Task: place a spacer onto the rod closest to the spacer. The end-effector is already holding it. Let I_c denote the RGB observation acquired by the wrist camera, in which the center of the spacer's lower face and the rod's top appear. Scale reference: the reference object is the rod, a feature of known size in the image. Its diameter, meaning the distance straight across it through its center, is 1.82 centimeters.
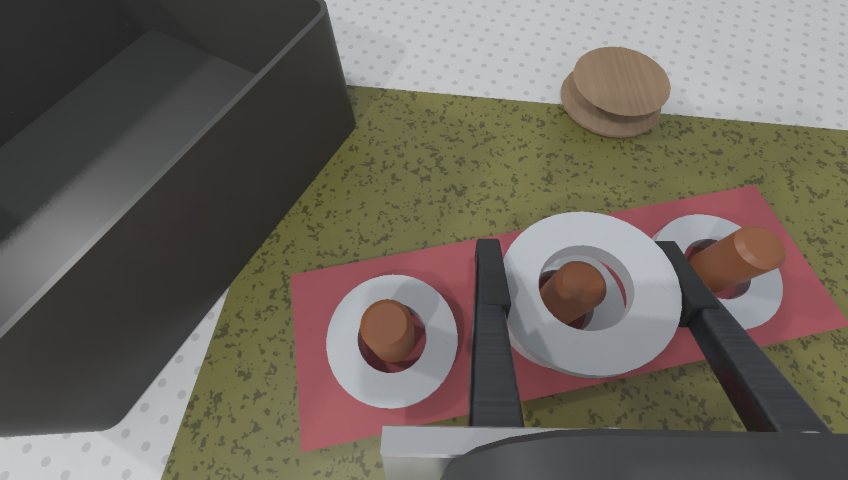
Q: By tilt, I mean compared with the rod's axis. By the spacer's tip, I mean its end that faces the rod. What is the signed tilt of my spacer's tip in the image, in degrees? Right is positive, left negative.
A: 11°
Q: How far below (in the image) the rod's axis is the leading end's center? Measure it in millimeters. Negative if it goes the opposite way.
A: 6
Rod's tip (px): (582, 282)
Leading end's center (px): (580, 294)
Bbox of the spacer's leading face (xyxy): [499, 223, 670, 377]
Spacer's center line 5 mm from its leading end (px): (582, 289)
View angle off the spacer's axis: 19 degrees
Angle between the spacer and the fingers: 69 degrees
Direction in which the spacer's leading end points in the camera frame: [0.21, 0.42, 0.88]
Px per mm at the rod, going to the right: 2.8
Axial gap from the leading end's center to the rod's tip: 7 mm
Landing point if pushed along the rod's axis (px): (572, 300)
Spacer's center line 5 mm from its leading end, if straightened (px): (586, 289)
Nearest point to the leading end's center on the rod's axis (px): (591, 275)
